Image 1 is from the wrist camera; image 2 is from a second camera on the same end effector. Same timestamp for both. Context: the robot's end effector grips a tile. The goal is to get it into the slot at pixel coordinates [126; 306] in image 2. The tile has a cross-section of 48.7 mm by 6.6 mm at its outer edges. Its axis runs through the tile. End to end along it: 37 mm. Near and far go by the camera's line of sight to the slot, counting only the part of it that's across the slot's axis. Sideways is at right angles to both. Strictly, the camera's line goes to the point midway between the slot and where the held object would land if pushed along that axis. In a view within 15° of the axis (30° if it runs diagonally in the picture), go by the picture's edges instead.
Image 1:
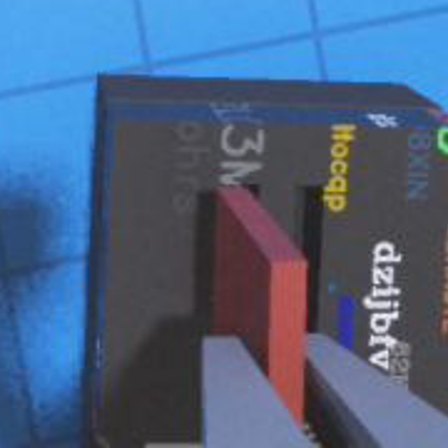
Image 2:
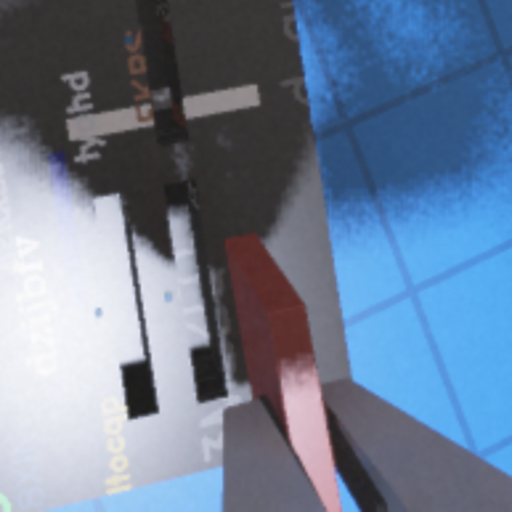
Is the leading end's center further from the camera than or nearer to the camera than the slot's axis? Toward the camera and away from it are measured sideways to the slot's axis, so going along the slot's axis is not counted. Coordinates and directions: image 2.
Further

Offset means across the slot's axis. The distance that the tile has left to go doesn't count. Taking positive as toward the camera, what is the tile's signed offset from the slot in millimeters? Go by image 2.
-14 mm

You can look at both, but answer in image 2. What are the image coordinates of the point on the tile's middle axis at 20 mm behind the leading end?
[285, 402]

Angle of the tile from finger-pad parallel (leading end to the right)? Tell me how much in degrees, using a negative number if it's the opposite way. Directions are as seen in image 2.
1.3

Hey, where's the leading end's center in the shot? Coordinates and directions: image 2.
[260, 353]

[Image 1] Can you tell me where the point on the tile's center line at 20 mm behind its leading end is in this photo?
[256, 347]

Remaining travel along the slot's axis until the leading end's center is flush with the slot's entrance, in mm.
21 mm

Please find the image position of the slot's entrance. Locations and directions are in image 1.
[304, 286]

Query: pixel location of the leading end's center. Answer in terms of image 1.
[228, 299]

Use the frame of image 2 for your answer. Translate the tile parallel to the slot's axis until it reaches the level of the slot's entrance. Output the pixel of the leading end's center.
[233, 313]

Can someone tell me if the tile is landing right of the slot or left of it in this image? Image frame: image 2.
It's landing right of it.

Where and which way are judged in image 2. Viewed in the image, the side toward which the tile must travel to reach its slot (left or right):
Left

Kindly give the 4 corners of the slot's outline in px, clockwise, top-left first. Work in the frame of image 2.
[93, 198], [125, 192], [159, 413], [127, 421]

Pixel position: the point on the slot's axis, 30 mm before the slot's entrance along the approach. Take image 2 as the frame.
[150, 366]

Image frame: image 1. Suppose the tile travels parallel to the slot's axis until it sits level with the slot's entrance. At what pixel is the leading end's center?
[209, 257]

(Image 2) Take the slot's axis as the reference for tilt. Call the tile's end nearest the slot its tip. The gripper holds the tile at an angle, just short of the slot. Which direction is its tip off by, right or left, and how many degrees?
Right, 3.3 degrees

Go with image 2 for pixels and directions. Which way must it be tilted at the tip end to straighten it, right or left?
left

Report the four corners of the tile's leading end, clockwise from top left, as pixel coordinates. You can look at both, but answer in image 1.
[216, 187], [246, 187], [240, 409], [210, 411]

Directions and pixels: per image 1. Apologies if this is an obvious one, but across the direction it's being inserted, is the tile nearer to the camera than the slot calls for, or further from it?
nearer
